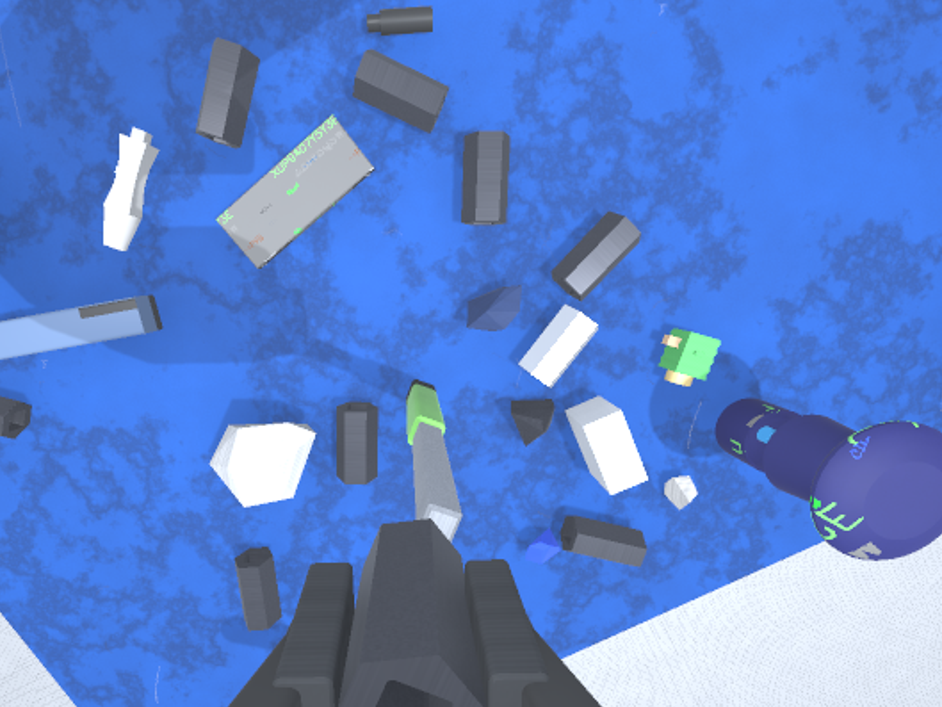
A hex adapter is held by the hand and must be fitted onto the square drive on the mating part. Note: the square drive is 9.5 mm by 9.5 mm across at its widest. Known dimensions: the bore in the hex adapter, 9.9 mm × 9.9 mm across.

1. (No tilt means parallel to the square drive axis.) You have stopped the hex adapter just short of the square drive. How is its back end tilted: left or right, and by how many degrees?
Left, 2°

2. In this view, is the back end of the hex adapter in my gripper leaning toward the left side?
Yes

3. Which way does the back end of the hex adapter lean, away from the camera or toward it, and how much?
Toward the camera, 3 degrees.

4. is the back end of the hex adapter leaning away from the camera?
no

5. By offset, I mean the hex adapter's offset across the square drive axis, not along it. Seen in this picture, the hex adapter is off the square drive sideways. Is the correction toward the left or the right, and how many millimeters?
Toward the right, 7.3 mm

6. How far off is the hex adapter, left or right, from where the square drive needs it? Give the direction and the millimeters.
7.3 mm left

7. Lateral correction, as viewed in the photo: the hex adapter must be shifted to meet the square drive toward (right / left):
Right

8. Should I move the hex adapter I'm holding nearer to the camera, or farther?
I should move it farther.

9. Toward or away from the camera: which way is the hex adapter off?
Toward the camera
